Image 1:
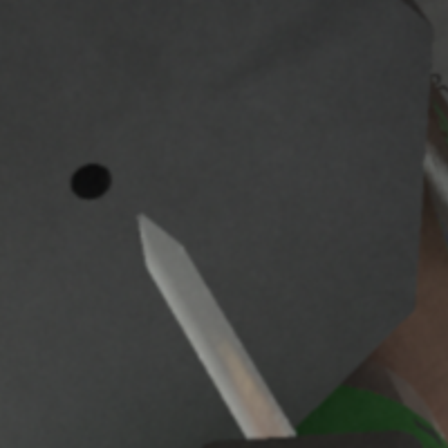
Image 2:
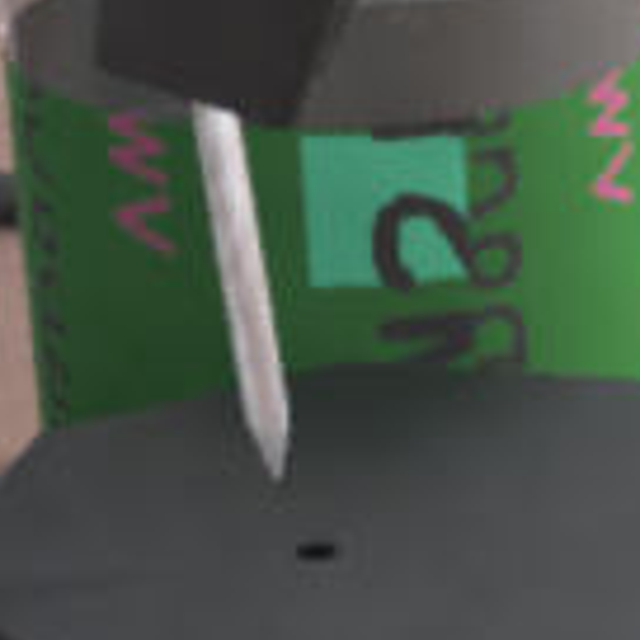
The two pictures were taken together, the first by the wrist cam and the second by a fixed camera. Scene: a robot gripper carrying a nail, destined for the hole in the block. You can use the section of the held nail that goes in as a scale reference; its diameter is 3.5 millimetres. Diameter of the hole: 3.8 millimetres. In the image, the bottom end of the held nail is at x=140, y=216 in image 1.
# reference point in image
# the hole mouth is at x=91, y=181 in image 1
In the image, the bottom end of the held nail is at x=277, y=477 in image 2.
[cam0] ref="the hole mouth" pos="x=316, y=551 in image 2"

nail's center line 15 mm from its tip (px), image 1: x=213, y=338
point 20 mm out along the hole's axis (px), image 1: x=147, y=320
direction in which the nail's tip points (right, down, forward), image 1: [-0.44, -0.77, 0.46]
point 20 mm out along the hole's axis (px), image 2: x=301, y=329
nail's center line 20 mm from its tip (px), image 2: x=237, y=242
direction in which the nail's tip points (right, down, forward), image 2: [0.11, 0.94, 0.31]
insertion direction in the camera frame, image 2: [-0.02, 0.88, 0.48]
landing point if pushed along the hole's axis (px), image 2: x=283, y=550
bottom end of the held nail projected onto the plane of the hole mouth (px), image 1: x=122, y=173
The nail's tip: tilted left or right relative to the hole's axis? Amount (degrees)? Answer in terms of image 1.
6 deg left
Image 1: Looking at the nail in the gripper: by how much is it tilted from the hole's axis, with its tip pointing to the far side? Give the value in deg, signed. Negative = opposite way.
-11
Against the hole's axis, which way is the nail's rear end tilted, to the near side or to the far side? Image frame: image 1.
far side
